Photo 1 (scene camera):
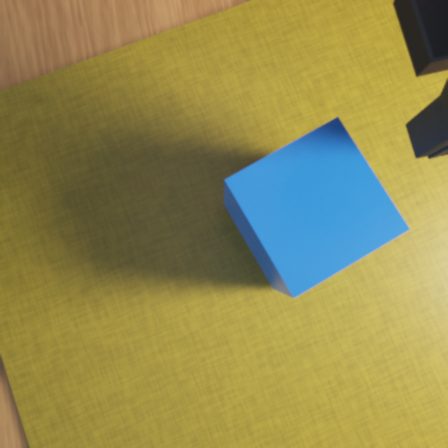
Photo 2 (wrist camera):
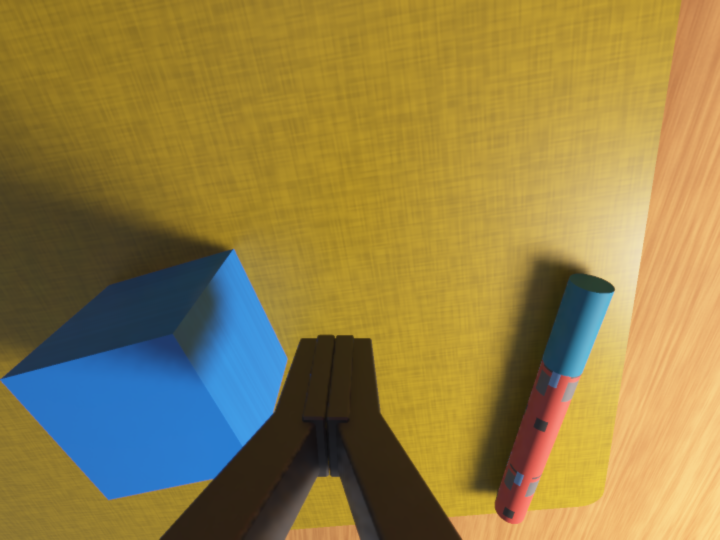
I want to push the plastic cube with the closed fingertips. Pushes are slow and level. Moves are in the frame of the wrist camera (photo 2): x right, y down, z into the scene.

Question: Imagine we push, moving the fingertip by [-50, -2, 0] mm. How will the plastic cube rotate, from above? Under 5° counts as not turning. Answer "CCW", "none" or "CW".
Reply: CCW
